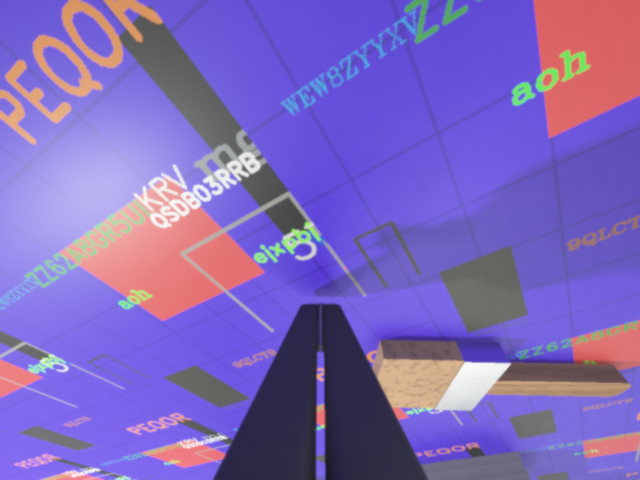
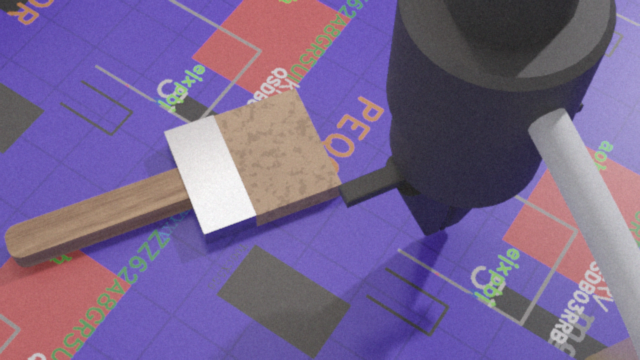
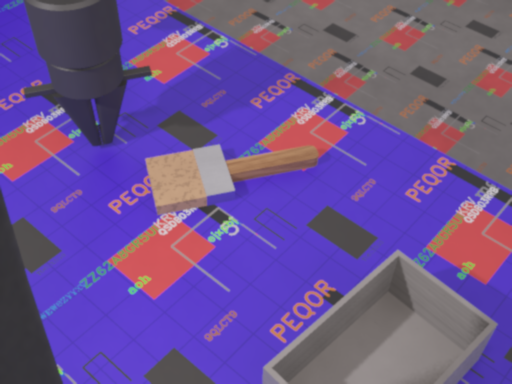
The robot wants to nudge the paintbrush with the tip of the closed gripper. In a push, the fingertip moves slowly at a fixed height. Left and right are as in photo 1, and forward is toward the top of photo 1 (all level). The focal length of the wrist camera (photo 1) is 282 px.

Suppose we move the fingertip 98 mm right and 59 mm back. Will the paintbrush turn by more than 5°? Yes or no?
No

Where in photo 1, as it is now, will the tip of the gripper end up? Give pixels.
[479, 368]
